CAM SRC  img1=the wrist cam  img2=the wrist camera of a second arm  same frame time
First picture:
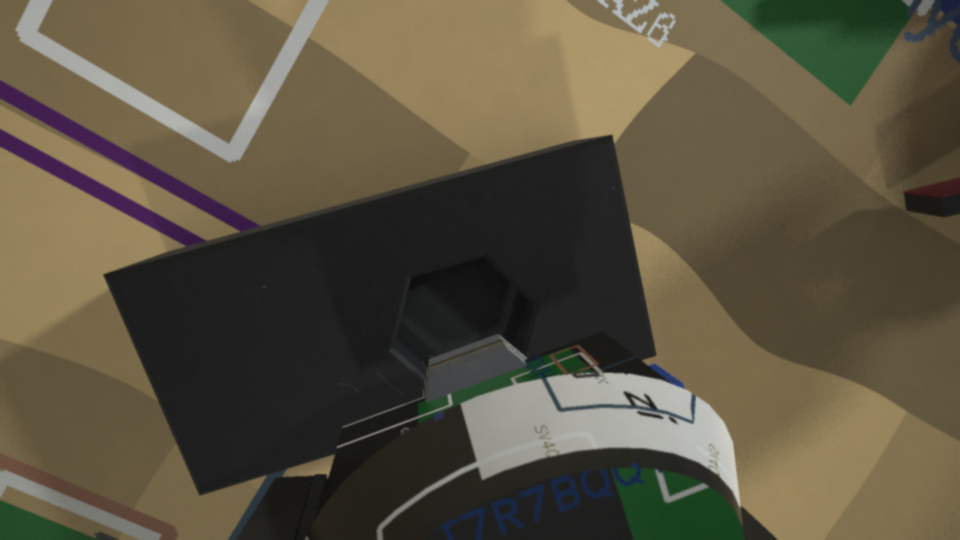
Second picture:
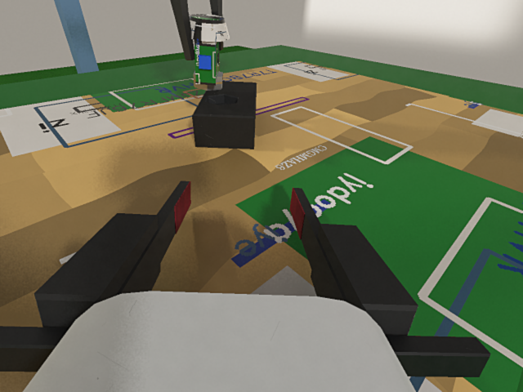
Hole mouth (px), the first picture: [465, 328]
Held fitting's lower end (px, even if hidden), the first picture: [483, 400]
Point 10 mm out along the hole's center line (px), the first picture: [470, 343]
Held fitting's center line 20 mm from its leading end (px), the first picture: [498, 446]
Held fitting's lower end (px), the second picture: [208, 86]
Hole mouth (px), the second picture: [222, 99]
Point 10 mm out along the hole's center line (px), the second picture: [221, 88]
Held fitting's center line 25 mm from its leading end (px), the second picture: [208, 56]
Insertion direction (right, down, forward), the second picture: [-0.04, 0.80, 0.59]
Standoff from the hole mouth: 11.2 mm
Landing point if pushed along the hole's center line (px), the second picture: [209, 98]
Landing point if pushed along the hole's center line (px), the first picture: [476, 378]

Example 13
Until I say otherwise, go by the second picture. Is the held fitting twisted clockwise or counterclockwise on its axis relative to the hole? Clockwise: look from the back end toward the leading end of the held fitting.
Counterclockwise

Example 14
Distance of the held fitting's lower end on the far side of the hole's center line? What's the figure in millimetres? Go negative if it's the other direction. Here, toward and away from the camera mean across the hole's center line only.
2.4

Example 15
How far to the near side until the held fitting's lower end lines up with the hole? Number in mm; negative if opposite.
2.4

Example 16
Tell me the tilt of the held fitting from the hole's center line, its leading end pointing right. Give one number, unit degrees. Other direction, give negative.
-3.1

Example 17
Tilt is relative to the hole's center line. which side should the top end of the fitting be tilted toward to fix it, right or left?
left

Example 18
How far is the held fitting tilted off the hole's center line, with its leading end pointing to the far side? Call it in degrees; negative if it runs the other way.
0.7
